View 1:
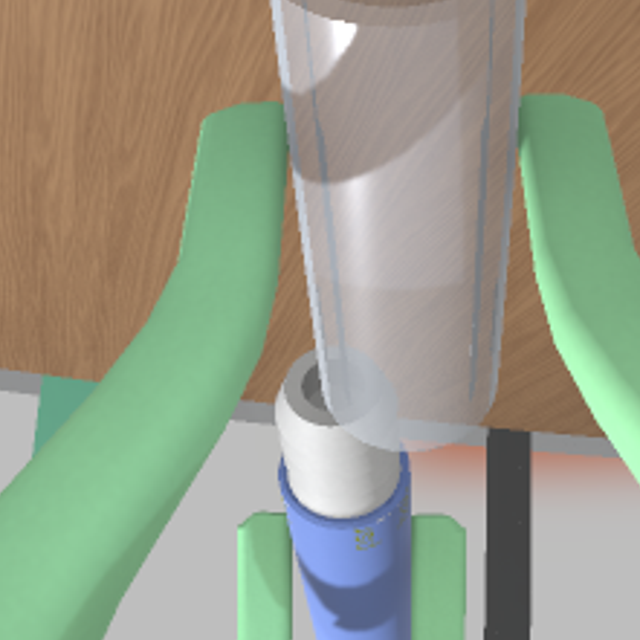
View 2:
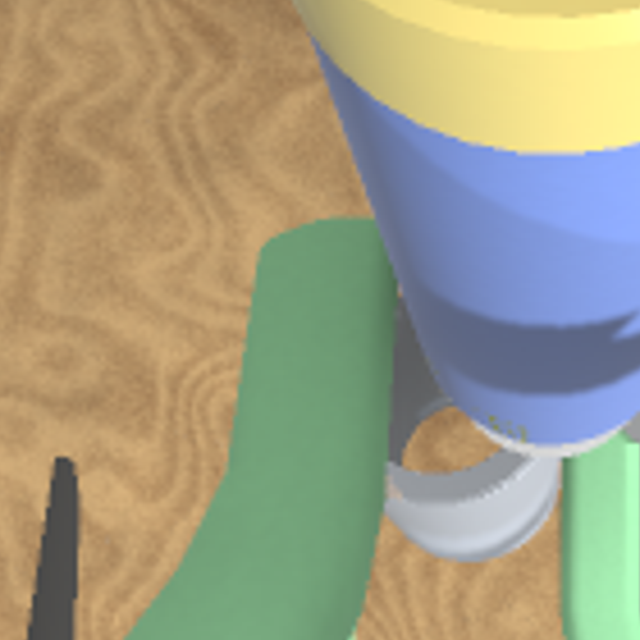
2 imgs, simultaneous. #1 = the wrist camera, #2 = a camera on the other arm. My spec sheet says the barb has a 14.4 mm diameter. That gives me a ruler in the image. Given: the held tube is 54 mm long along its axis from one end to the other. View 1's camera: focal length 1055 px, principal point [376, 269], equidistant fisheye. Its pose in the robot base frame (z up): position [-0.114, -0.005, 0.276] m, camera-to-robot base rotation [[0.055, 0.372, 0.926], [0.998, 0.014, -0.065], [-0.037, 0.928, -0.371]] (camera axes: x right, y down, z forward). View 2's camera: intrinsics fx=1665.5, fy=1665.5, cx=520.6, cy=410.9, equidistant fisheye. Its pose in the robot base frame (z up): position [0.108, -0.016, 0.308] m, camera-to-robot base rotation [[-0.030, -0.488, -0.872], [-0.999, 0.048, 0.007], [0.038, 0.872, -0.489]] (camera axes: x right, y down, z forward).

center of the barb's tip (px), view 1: [333, 384]
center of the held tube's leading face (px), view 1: [409, 378]
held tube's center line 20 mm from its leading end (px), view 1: [406, 259]
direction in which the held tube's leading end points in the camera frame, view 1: [0.04, 0.66, 0.75]
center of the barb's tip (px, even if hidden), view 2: [550, 371]
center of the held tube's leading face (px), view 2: [436, 376]
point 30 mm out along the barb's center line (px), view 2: [549, 433]
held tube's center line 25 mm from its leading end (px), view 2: [454, 428]
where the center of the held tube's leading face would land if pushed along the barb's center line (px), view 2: [435, 373]
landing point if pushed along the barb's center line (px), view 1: [409, 384]
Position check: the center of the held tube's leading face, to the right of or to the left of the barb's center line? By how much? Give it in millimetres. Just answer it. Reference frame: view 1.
8.6 mm right
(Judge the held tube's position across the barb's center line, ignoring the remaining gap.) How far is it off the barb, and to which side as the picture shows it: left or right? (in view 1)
8.6 mm to the right
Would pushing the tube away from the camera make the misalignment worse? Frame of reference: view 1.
No
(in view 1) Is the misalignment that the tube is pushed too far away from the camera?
No
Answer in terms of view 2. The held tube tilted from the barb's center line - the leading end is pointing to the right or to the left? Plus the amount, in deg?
0°
